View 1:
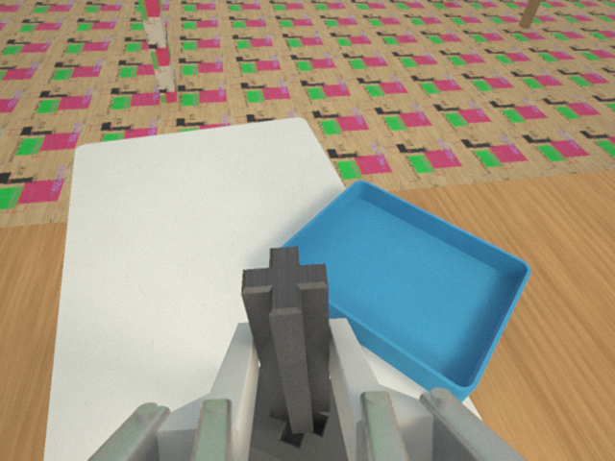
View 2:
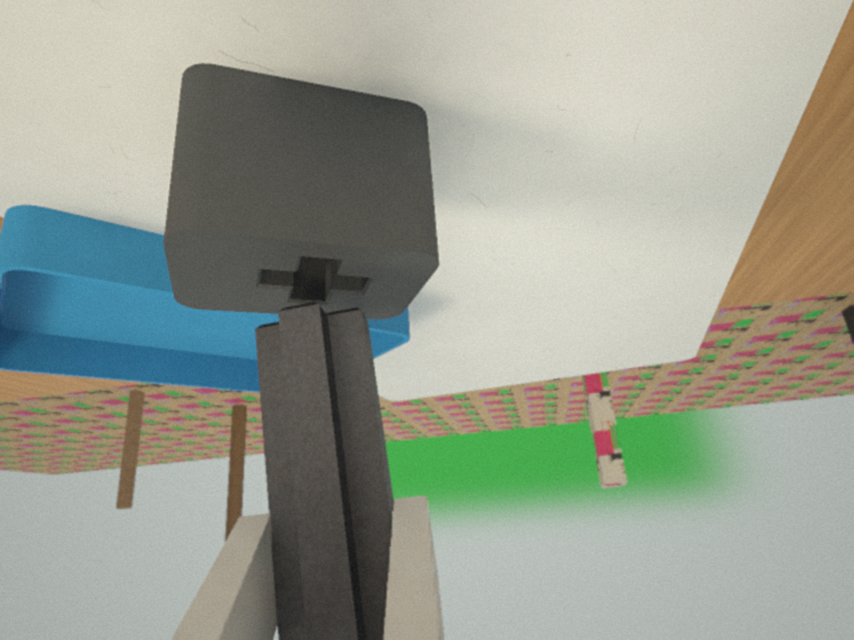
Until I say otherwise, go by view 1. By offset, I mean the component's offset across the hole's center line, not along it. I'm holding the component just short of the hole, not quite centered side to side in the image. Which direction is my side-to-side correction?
Leftward.
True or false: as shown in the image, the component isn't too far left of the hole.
True
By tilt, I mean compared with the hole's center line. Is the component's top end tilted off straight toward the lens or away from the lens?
Away from the lens, 1.5 degrees.
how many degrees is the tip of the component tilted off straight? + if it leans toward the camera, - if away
+1.5°
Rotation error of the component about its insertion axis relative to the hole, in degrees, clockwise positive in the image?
-22.8
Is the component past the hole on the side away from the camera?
Yes
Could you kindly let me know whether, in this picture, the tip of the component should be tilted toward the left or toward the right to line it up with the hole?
The tip should be tilted toward the left.
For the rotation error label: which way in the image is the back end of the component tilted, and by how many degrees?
Left, 5.9°
